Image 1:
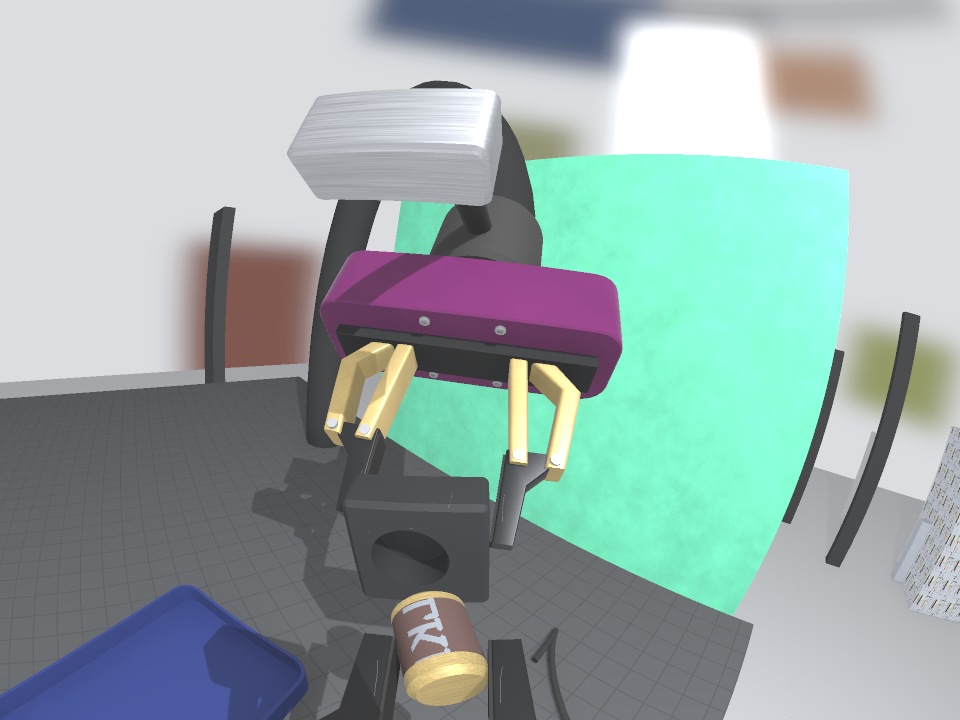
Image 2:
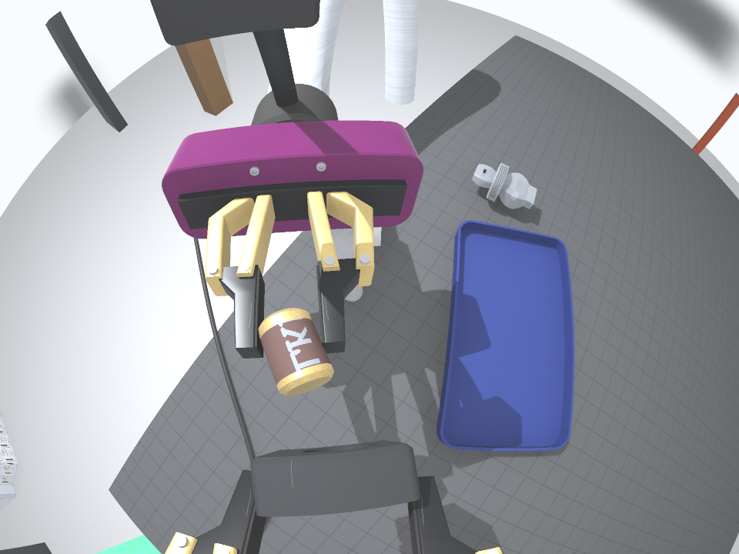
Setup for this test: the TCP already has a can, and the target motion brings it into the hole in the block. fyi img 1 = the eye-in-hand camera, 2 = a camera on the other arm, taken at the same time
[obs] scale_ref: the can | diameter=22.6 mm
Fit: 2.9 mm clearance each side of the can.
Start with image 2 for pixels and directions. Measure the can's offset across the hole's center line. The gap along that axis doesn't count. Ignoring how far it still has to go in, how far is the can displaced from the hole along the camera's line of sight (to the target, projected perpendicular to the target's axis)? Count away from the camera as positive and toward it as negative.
-1.8 mm
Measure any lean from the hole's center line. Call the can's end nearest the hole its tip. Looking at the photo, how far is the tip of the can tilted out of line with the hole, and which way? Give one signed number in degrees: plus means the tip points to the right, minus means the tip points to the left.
18°
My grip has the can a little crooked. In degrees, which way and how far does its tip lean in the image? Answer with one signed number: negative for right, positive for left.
-18°
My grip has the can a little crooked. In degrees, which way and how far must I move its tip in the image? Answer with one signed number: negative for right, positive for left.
18°
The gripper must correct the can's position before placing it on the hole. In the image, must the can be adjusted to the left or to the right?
To the right
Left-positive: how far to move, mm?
-8.9 mm
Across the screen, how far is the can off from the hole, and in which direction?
8.9 mm to the left
